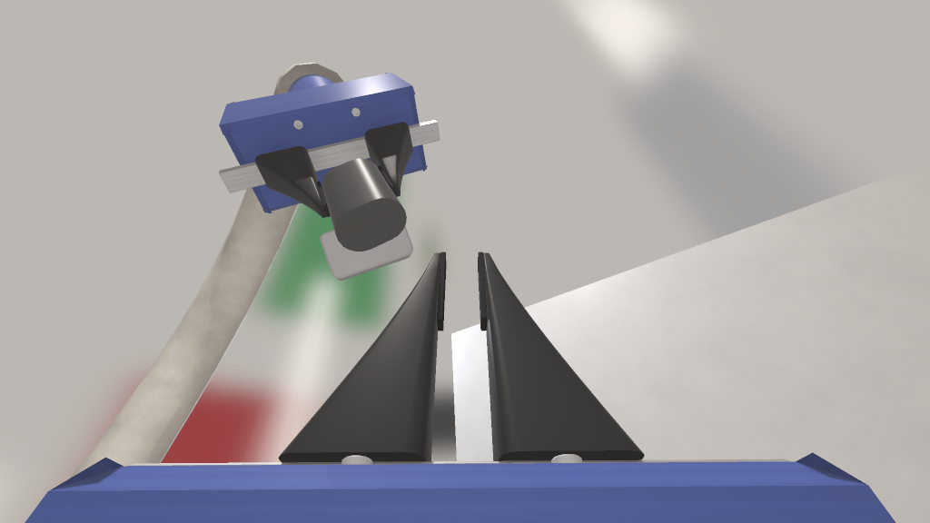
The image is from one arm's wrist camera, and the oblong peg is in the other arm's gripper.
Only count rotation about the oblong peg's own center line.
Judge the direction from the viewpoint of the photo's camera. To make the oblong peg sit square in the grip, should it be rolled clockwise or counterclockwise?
clockwise
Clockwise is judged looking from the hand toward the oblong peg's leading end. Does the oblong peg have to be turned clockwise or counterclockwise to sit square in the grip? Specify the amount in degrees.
counterclockwise, 9 deg
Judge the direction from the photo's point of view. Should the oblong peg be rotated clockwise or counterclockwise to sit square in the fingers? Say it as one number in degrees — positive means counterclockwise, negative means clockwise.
-9
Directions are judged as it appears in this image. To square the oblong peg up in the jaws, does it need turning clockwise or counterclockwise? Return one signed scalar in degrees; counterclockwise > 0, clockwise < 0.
-9
